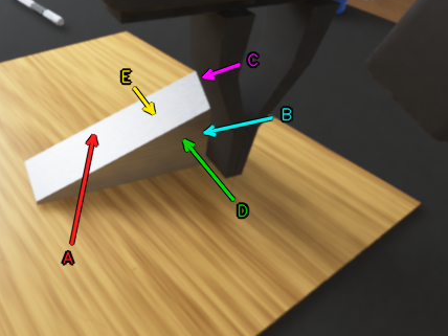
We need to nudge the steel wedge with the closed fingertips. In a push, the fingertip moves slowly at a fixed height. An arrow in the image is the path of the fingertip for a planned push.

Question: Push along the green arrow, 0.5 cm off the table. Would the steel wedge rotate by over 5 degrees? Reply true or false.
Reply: true
